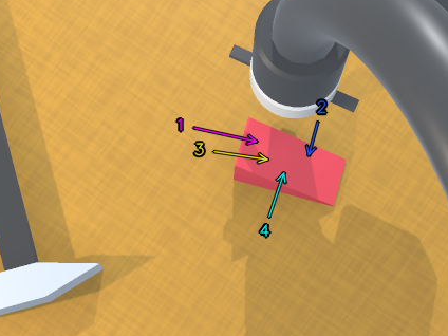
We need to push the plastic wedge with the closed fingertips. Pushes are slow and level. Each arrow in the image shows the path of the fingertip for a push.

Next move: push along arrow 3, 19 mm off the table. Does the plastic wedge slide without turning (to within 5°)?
Yes.
